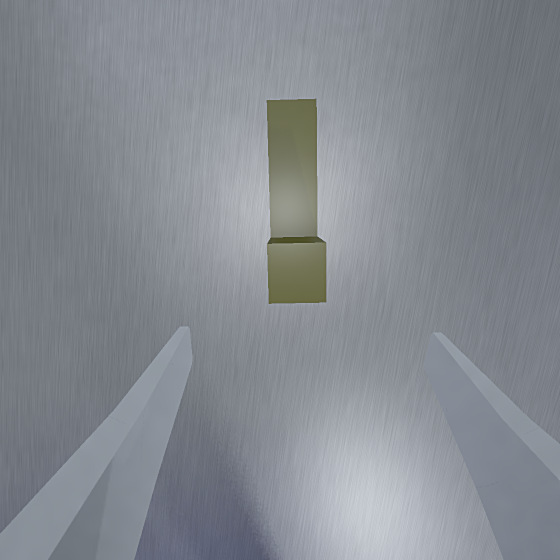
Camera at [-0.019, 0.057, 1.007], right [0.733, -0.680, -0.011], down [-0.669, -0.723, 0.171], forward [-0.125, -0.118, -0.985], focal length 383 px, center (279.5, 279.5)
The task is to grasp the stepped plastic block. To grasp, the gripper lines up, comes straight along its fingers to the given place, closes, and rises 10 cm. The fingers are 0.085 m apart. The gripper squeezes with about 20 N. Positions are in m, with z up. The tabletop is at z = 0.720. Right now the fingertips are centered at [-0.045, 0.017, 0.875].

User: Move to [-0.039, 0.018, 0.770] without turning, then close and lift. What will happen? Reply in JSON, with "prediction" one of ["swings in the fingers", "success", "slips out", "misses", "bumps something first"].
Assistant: {"prediction": "success"}
